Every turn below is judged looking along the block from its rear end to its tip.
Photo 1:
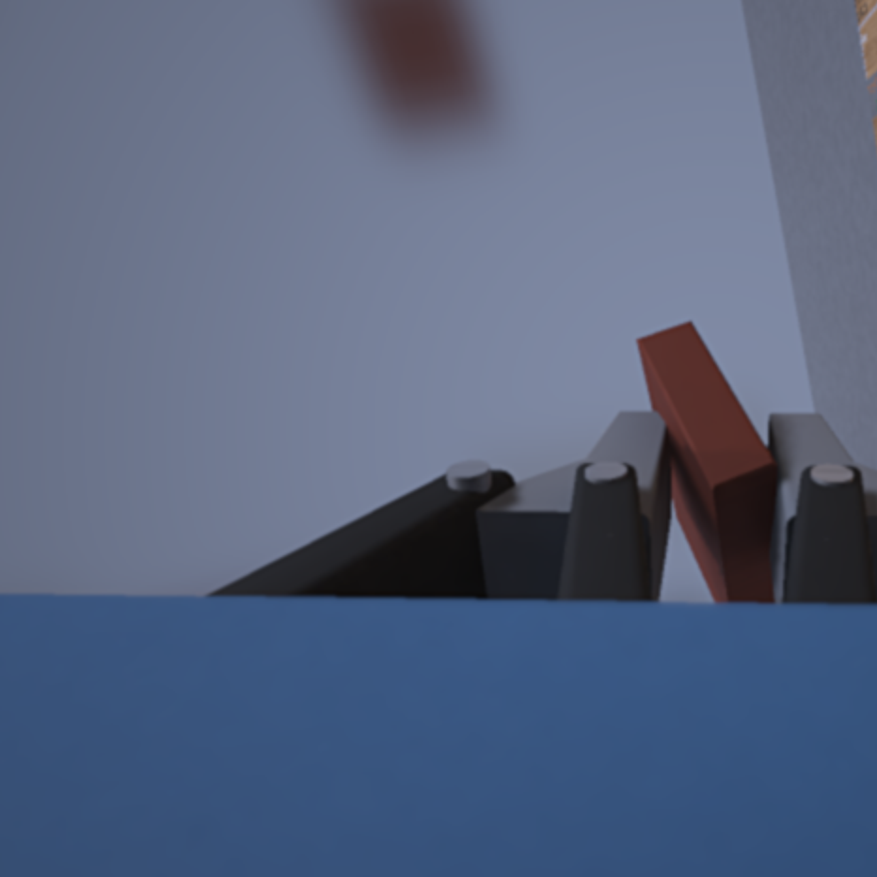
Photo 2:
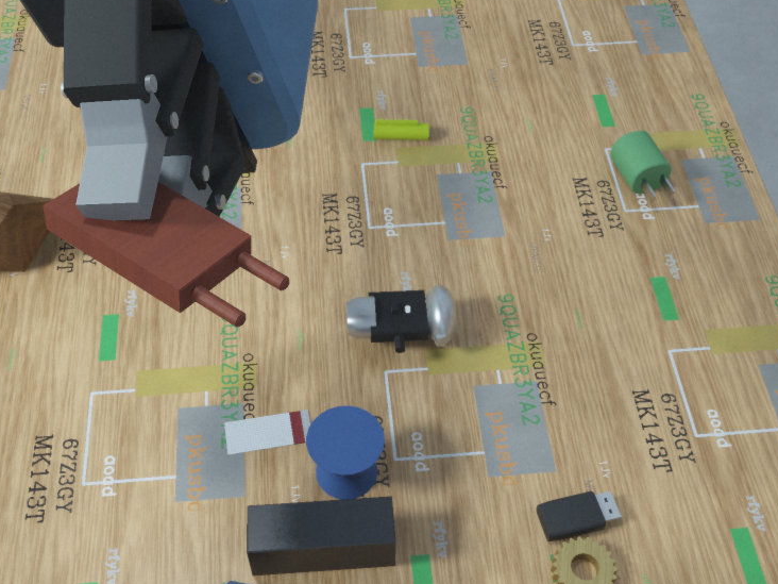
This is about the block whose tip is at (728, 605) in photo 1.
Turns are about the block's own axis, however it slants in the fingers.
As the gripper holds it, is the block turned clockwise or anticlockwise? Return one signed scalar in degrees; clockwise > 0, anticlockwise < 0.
-24
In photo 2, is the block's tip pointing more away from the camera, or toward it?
Toward
